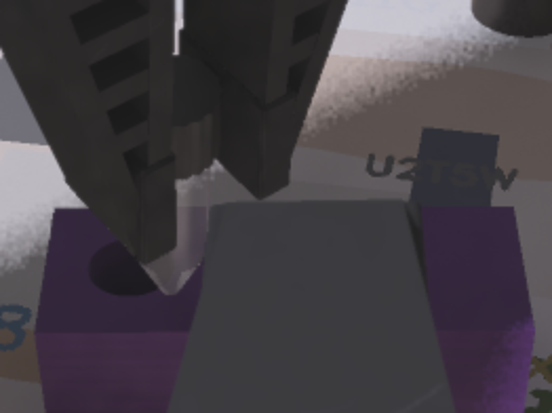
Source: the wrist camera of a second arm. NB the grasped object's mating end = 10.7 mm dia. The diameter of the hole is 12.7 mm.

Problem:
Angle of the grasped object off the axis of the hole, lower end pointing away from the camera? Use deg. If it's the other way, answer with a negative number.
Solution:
8.7
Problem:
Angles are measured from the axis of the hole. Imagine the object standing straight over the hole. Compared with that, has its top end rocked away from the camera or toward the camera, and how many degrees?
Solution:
Toward the camera, 8.7 degrees.
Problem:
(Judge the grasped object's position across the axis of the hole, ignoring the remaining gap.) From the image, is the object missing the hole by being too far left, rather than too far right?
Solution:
No
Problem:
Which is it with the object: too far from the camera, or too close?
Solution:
Too close to the camera, 7.8 mm.
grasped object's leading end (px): (170, 287)
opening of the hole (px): (131, 266)
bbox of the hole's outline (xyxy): [87, 238, 174, 296]
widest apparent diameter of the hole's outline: 87 px
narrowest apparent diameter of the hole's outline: 58 px
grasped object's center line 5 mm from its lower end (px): (170, 265)
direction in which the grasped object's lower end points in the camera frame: [-0.06, 0.65, 0.76]
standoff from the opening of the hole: 2.4 mm
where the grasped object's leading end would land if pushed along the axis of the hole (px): (171, 300)
